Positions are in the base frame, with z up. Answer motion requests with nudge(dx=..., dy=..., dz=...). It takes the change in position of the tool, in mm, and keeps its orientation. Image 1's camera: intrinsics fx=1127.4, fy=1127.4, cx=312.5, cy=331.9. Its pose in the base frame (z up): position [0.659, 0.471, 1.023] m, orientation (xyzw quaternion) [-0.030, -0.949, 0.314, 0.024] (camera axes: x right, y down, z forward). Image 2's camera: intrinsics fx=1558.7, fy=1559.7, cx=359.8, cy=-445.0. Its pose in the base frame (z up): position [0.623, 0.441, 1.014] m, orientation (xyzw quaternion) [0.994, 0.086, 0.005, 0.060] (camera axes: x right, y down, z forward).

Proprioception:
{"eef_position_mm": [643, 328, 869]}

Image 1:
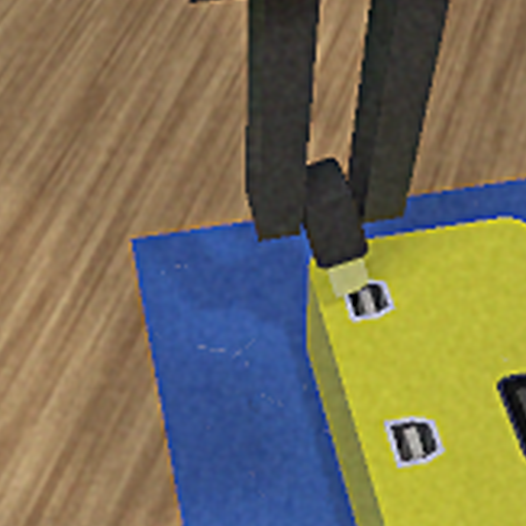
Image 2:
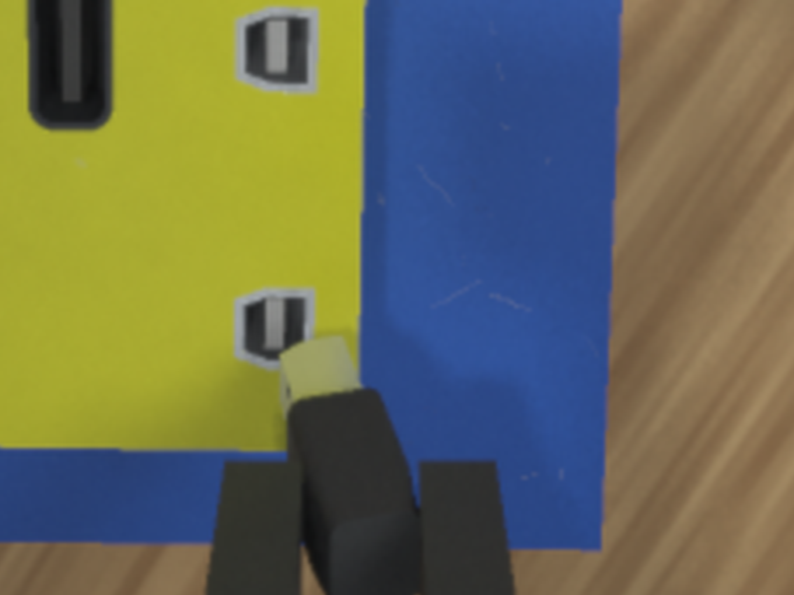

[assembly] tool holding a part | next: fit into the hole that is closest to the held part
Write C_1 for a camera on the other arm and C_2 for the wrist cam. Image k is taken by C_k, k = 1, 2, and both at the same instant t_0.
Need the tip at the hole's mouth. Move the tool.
nudge(dx=-5, dy=-1, dz=-9)
